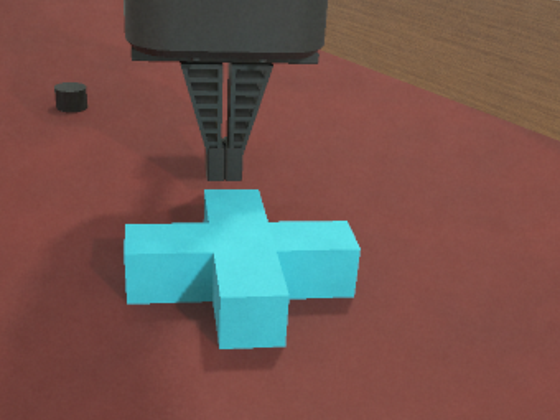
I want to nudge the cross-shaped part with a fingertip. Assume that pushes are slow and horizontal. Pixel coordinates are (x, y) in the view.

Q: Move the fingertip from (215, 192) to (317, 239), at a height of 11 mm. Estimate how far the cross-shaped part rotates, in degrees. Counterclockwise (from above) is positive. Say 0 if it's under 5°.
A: -35
